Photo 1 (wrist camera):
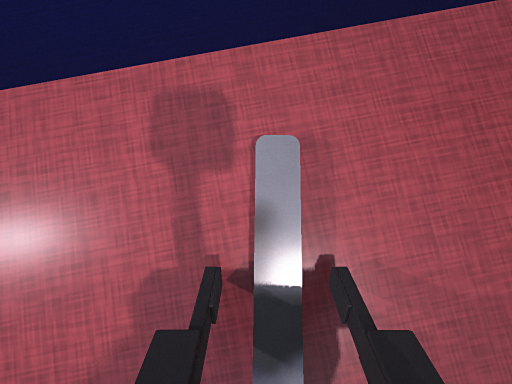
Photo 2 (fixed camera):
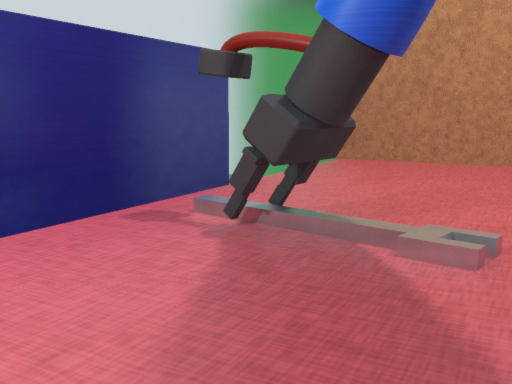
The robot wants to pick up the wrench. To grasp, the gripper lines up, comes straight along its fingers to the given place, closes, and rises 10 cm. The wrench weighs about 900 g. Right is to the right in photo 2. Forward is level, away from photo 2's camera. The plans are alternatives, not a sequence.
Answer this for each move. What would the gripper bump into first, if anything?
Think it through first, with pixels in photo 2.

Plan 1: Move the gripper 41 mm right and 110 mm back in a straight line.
Path of the gripper's tip: (253, 209) to (307, 237)
Height above the table: 10 mm to 10 mm
After 33 mm, a finger hits the wrench at (281, 206).
Answer: The wrench

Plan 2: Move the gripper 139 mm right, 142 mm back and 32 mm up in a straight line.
Path of the gripper's tip: (253, 209) to (457, 202)
Height above the table: 10 mm to 42 mm
Nothing is in the way.
Answer: Nothing

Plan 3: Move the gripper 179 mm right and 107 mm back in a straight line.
Path of the gripper's tip: (253, 209) to (489, 236)
Height above the table: 10 mm to 10 mm
After 99 mm, a finger hits the wrench at (345, 222).
Answer: The wrench
